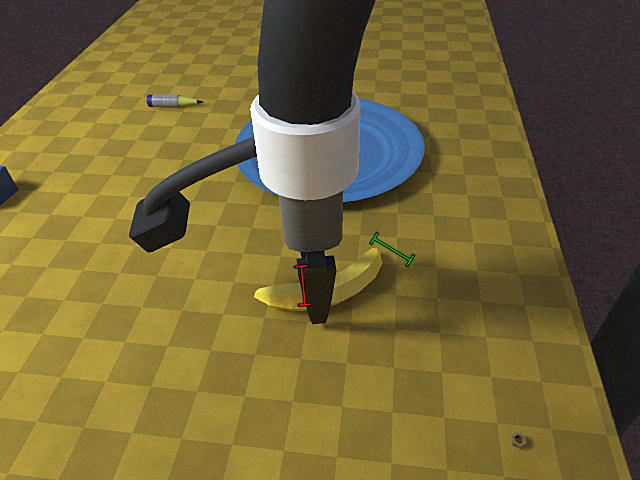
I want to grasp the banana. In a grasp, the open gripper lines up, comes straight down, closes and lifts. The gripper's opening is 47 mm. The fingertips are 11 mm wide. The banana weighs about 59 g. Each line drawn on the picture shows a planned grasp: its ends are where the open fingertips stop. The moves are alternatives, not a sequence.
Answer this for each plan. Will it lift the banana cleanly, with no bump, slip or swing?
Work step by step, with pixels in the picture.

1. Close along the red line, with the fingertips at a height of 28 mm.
Open fingertips: (301, 266) and (304, 304)
Way in: clear.
Between the pads: nothing. They close 3 mm short of it.
Answer: No

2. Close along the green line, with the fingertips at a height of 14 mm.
Open fingertips: (374, 238) and (410, 260)
Way in: clear.
Between the pads: nothing. They close 5 mm short of it.
Answer: No
